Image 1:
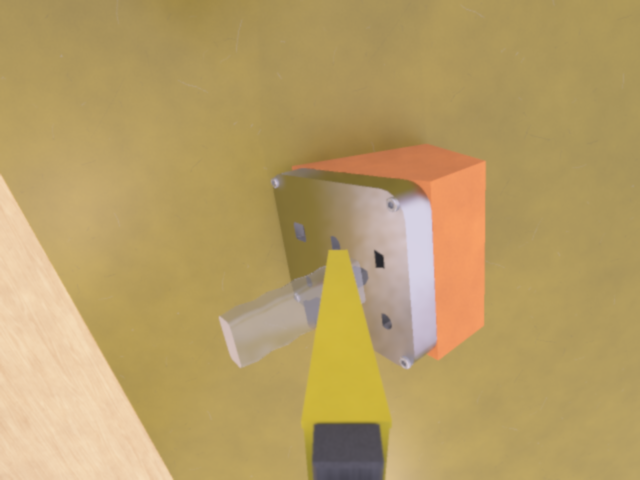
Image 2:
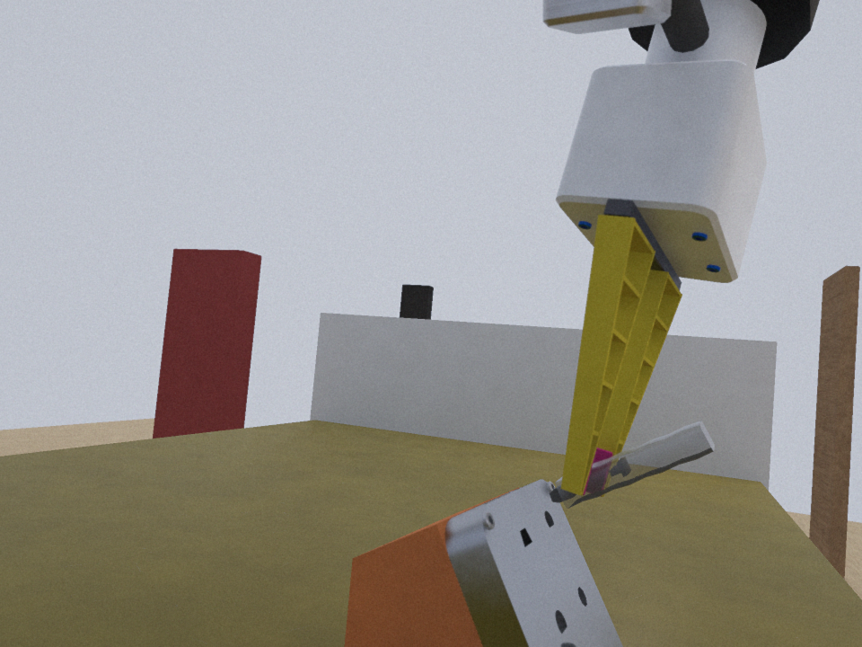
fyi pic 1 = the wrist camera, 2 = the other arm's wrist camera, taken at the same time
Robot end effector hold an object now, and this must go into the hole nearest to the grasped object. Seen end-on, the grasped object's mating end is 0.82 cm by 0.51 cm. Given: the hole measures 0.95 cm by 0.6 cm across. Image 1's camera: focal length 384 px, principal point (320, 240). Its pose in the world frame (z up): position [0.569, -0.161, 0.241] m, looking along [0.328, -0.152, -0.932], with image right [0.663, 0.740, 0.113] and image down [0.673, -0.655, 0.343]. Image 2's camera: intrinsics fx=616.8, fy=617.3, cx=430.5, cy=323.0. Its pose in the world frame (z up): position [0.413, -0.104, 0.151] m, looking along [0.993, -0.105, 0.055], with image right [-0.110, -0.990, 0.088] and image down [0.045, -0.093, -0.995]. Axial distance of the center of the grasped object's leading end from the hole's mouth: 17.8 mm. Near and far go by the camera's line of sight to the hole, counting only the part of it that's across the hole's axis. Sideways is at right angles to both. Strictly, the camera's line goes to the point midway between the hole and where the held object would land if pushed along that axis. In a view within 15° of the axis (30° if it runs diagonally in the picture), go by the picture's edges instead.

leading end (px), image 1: (365, 273)
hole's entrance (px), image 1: (379, 260)
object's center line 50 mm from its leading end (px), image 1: (257, 328)
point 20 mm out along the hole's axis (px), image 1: (345, 276)
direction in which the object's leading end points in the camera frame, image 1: [0.79, -0.32, 0.51]
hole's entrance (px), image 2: (525, 536)
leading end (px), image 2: (552, 496)
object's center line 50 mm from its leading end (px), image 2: (679, 446)
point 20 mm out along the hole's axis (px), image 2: (571, 519)
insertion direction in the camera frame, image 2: [-0.81, 0.45, 0.37]
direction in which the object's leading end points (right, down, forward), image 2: [-0.81, 0.45, 0.37]
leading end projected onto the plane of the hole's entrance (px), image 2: (511, 512)
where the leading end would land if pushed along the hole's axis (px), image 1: (395, 258)
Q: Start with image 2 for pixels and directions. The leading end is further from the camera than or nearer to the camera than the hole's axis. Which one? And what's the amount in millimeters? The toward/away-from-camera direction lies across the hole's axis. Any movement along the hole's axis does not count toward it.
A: nearer, 4.3 mm
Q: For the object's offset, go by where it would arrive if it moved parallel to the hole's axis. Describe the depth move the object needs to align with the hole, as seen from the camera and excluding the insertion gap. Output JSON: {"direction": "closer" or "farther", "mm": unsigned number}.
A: {"direction": "farther", "mm": 4.3}
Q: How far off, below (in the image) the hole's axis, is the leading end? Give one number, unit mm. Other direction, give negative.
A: -10.1
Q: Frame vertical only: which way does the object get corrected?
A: Toward the bottom
